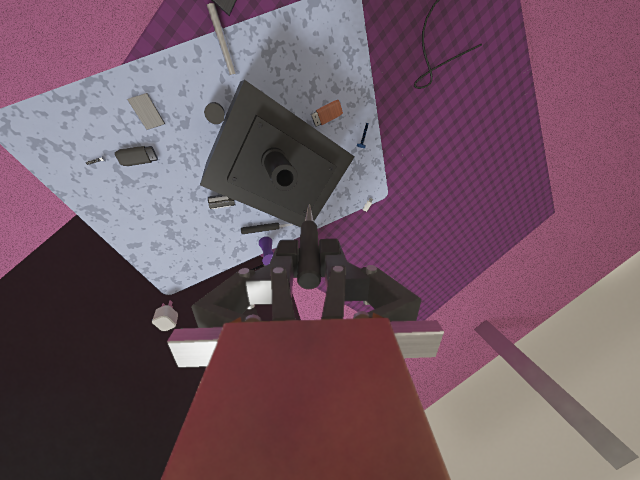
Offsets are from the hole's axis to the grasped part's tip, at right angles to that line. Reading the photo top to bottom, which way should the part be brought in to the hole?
Toward the top

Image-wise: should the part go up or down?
Up

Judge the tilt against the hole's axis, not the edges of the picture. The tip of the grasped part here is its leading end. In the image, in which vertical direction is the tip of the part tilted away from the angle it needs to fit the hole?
Down

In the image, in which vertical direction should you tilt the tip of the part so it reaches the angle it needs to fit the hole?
Up

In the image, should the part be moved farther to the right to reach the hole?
No

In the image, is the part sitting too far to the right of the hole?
Yes

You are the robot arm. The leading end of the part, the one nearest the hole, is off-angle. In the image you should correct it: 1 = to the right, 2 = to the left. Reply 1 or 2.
2
